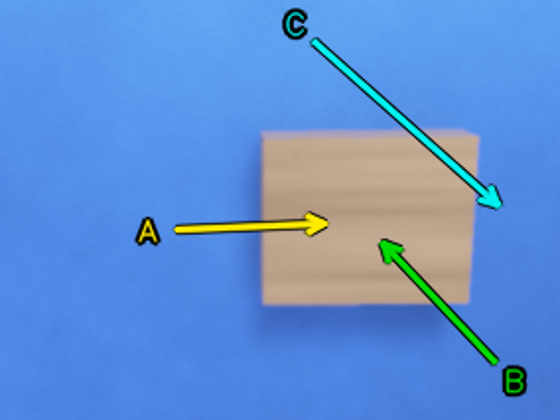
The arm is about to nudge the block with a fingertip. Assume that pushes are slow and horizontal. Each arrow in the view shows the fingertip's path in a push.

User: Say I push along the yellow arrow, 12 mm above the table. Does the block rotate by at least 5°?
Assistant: No.
